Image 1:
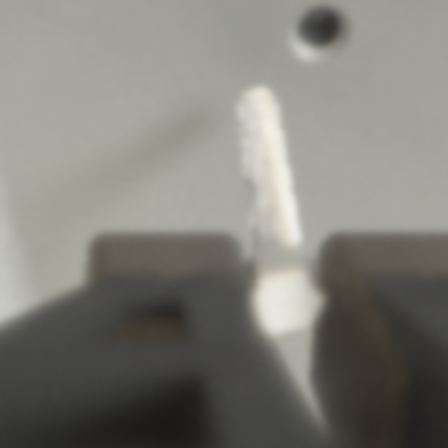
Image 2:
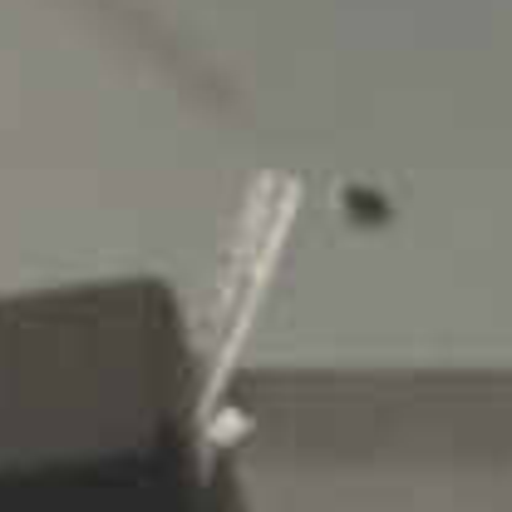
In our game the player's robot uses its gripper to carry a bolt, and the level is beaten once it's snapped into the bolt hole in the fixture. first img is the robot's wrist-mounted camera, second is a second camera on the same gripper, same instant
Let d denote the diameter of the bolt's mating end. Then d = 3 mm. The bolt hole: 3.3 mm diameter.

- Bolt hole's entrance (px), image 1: (319,33)
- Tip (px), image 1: (257,104)
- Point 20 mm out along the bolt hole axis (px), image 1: (357,196)
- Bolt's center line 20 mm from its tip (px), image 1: (282,278)
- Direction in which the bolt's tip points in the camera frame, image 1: [0.00, -0.70, 0.71]
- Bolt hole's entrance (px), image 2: (361,209)
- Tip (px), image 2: (276,186)
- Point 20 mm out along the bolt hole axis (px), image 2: (270,457)
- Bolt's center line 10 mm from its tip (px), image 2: (227,305)
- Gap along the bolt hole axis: 2.8 mm
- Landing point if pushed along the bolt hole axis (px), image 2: (288,155)
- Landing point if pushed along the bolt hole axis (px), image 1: (254,84)

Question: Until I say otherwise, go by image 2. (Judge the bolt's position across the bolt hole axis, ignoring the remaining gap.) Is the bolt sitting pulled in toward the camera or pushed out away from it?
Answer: Pulled in toward the camera, 2.4 mm.

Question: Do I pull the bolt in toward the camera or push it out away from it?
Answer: Push it out away from the camera, 2.4 mm.

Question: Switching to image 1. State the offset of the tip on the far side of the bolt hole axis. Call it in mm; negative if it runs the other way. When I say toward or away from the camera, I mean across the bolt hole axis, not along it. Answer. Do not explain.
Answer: +3.1
